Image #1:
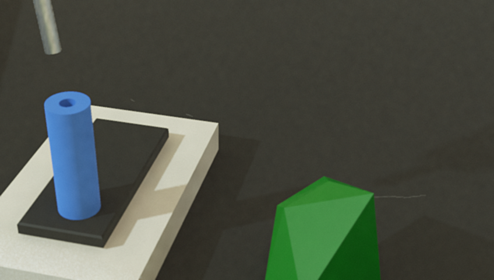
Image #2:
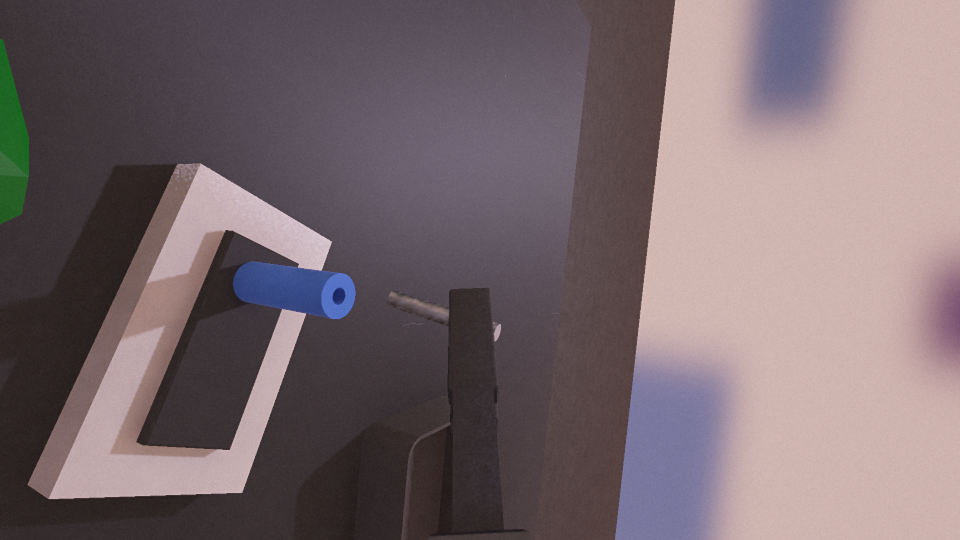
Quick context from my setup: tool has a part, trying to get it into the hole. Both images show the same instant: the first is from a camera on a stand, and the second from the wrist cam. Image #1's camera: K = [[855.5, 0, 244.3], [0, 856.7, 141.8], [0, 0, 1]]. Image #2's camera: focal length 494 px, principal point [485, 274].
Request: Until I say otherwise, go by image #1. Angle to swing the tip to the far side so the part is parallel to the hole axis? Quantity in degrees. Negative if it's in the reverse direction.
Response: 10

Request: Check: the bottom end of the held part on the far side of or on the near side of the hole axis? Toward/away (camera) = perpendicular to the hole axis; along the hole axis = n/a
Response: near side

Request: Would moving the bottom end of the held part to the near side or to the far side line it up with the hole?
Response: far side

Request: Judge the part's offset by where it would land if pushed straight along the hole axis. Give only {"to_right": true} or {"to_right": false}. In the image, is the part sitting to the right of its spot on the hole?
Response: {"to_right": false}

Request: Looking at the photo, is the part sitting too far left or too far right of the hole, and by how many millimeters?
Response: Too far left, 3 mm
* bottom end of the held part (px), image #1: [53, 51]
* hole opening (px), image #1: [67, 102]
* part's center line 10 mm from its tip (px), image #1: [47, 24]
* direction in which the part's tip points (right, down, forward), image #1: [0.12, 0.90, 0.41]
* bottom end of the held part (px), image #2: [392, 298]
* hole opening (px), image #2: [339, 296]
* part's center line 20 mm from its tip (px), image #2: [441, 314]
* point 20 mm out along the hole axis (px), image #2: [381, 303]
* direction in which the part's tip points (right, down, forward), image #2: [-0.90, -0.25, 0.35]
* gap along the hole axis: 22 mm
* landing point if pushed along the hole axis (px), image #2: [344, 291]
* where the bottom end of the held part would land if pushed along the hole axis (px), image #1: [59, 105]
